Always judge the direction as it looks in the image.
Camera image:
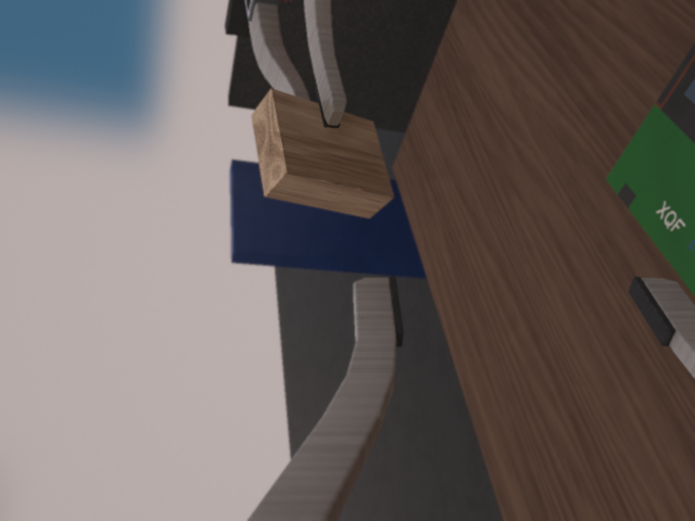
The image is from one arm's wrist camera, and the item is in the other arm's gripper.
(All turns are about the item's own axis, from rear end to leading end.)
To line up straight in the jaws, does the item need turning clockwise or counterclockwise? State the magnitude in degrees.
17.8° counterclockwise

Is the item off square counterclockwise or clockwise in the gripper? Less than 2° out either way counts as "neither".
Clockwise
